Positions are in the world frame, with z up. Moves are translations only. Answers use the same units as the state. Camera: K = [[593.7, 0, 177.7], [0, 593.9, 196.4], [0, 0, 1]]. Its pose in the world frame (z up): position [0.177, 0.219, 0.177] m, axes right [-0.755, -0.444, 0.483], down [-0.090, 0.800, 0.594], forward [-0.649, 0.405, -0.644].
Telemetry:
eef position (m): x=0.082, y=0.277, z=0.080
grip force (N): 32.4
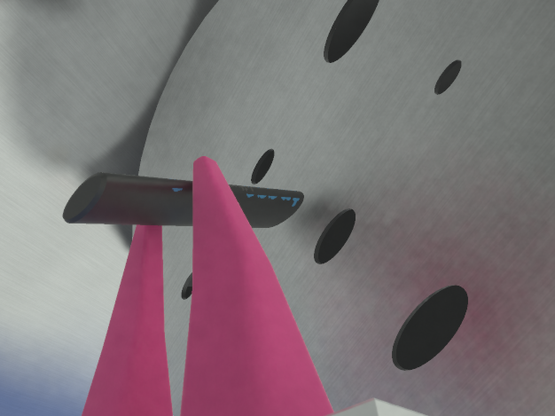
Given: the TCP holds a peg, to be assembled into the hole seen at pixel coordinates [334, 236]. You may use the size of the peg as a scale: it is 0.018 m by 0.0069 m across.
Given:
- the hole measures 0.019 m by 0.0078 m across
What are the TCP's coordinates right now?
x=0.082, y=0.277, z=0.080
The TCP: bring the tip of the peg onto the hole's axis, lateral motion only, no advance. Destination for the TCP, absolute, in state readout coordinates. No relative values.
x=0.082, y=0.274, z=0.095
